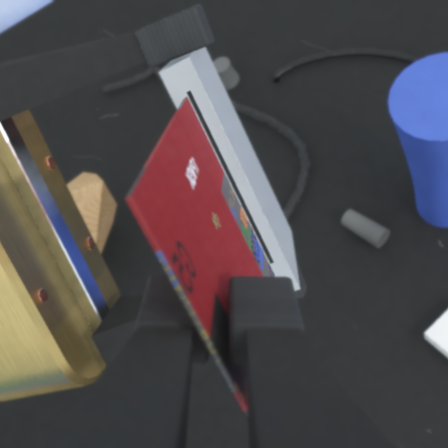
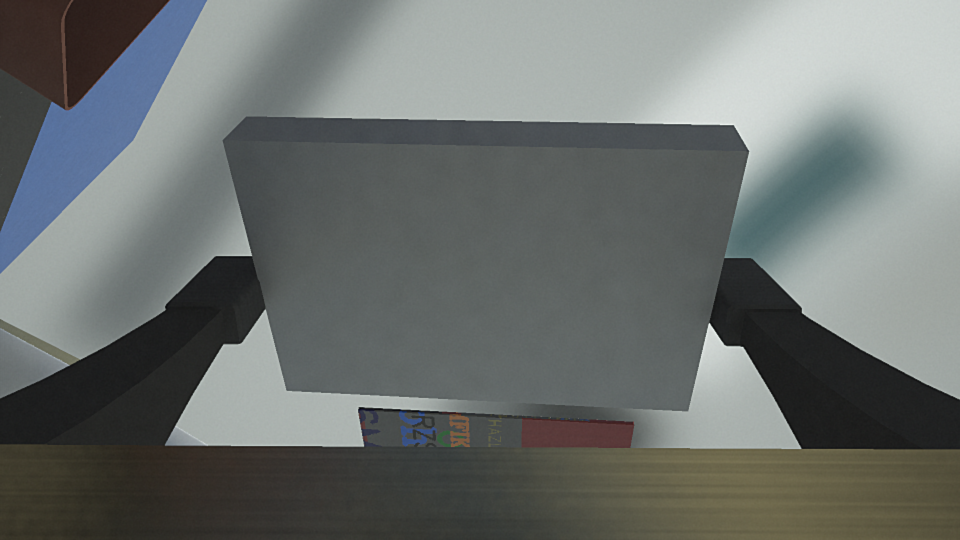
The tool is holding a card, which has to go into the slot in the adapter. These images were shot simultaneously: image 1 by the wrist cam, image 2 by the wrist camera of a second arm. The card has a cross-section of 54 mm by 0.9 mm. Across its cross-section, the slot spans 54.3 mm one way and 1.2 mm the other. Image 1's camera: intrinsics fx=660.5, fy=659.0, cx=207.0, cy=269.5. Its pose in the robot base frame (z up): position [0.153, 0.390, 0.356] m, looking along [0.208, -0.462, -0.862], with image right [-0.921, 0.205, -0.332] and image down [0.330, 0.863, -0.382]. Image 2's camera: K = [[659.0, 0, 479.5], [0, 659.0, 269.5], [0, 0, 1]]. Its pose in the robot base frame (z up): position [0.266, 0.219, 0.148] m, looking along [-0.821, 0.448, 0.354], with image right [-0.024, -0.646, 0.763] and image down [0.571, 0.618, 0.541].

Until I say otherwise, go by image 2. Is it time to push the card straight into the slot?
Yes. It's lined up and straight, so push it straight in.
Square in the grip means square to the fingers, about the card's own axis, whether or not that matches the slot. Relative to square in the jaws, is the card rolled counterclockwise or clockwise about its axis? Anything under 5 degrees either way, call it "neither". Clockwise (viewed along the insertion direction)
counterclockwise
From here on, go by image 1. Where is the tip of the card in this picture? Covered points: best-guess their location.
(231, 190)
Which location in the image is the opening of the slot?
(232, 181)
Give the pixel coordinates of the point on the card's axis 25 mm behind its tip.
(228, 221)
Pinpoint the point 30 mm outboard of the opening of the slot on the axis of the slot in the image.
(228, 216)
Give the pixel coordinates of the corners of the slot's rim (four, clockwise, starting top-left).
(188, 96), (192, 94), (272, 259), (268, 260)
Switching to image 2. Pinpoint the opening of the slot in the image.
(493, 383)
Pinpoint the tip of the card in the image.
(493, 415)
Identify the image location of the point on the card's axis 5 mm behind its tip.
(494, 432)
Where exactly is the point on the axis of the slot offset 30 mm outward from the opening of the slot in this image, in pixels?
(494, 484)
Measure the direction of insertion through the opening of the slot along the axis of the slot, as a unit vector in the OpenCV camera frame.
[-0.02, -0.82, -0.57]
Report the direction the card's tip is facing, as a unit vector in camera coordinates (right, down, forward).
[-0.02, -0.82, -0.57]
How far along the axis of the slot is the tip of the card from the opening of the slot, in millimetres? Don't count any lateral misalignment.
8.7 mm
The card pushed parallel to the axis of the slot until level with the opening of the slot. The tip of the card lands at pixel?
(493, 383)
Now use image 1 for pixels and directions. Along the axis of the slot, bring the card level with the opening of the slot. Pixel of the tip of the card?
(232, 181)
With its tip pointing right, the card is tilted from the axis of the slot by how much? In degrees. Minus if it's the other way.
0
